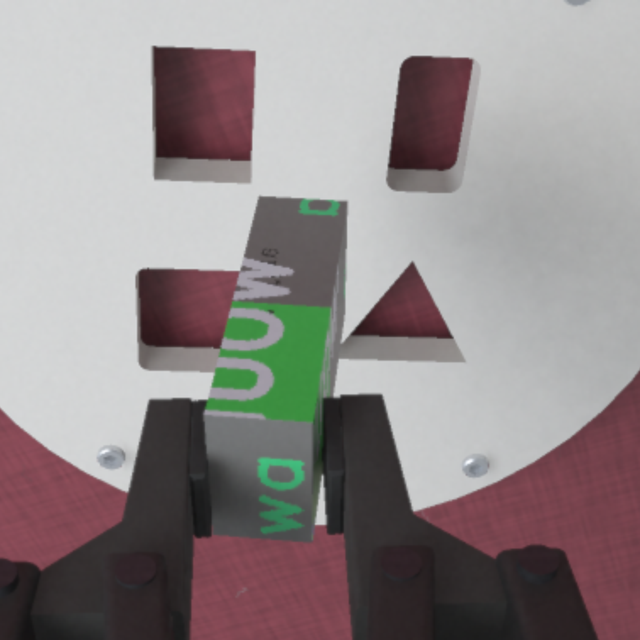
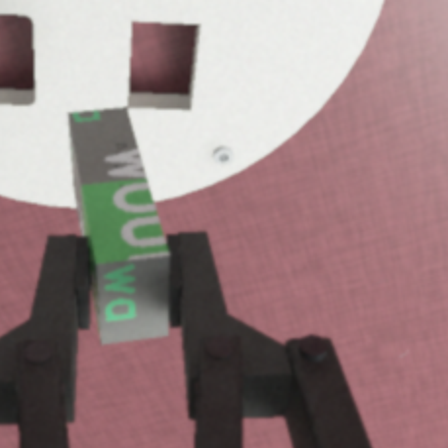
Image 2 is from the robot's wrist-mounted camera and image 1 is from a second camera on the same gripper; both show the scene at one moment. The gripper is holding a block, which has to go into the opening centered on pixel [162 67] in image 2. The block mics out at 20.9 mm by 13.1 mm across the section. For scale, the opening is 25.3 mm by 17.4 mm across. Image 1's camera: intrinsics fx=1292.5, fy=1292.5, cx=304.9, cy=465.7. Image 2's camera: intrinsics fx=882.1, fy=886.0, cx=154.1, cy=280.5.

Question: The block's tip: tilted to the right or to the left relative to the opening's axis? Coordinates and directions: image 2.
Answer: Left
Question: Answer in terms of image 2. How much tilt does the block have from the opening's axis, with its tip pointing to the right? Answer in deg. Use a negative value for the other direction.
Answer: -8
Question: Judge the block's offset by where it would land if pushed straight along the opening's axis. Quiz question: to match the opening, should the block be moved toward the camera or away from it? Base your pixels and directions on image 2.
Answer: Away from it
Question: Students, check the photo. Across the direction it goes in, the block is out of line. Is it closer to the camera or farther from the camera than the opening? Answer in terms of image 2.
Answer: Closer
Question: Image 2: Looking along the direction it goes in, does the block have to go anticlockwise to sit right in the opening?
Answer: No
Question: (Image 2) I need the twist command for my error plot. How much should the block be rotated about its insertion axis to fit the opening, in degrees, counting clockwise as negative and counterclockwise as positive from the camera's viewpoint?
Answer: -4°
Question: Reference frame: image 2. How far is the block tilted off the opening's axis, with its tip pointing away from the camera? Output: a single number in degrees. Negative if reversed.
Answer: 0
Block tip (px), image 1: (303, 257)
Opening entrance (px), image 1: (203, 117)
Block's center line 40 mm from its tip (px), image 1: (269, 433)
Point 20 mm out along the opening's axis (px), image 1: (200, 179)
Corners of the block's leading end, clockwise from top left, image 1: (258, 195), (347, 200), (344, 316), (262, 310)
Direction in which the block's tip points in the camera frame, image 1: [0.11, -0.69, 0.72]
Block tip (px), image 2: (99, 149)
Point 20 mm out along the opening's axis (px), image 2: (166, 110)
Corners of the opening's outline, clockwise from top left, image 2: (131, 20), (201, 23), (191, 110), (127, 108)
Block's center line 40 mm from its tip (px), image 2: (126, 269)
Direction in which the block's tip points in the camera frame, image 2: [-0.18, -0.68, 0.71]
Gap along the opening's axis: 39.0 mm
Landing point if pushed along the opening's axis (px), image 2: (100, 60)
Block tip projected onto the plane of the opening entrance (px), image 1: (295, 129)
